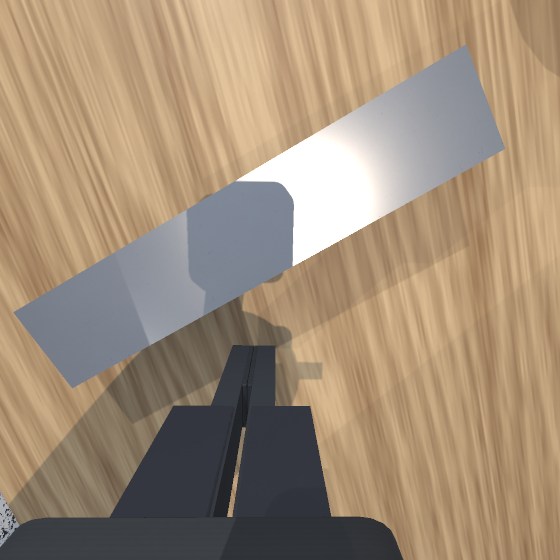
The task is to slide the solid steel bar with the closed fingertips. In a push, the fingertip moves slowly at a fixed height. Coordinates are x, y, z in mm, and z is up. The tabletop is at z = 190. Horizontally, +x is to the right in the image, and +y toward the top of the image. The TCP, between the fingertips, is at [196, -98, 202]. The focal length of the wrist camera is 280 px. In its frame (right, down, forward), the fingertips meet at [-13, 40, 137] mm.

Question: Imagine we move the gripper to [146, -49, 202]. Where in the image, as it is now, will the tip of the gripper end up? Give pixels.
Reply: [142, 263]

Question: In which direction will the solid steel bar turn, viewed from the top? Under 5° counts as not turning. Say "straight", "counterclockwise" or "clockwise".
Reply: clockwise

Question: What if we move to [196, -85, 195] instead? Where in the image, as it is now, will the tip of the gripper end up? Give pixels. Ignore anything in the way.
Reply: [254, 331]

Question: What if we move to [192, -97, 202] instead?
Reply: [245, 360]

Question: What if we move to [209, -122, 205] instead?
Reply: [279, 409]

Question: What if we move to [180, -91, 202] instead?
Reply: [220, 348]

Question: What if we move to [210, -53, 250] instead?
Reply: [284, 298]

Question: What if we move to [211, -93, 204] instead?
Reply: [283, 354]
